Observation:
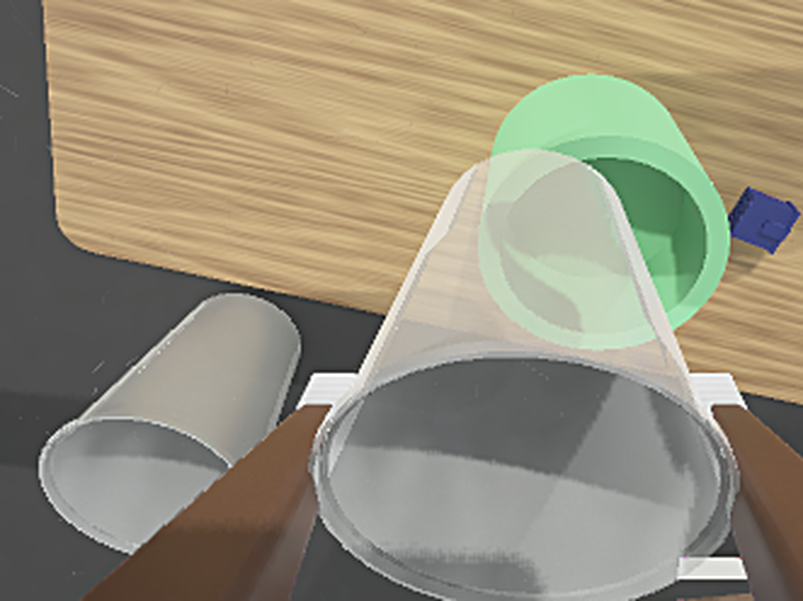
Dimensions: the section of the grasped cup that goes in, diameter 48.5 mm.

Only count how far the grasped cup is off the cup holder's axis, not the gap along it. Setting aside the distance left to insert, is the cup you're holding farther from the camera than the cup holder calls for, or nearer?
Nearer
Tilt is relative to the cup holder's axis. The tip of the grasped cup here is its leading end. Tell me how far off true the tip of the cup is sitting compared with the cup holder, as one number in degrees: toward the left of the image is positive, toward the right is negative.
-2°
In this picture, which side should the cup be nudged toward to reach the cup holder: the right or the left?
It should be nudged toward the right.
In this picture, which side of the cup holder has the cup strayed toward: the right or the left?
It has strayed toward the left.
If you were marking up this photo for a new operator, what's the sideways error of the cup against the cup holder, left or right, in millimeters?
Left, 18.6 mm
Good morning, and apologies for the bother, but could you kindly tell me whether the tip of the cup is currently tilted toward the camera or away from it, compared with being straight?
Toward
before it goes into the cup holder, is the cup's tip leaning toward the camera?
yes
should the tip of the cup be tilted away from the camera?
yes
